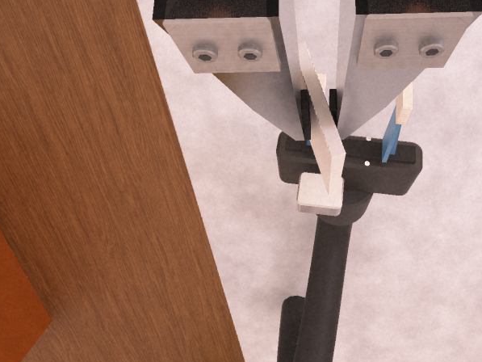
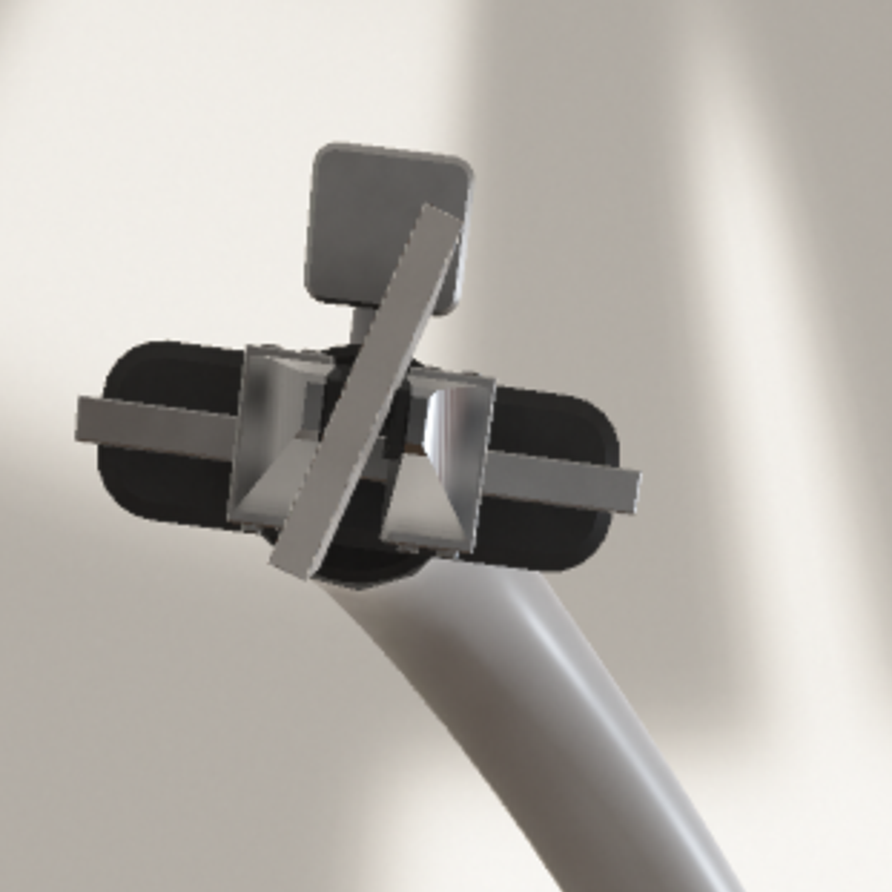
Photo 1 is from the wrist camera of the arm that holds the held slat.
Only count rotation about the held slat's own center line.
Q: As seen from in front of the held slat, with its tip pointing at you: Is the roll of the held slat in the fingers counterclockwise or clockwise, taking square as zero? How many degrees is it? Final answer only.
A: 17 degrees clockwise

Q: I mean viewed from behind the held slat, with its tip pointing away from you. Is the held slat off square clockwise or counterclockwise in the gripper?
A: counterclockwise
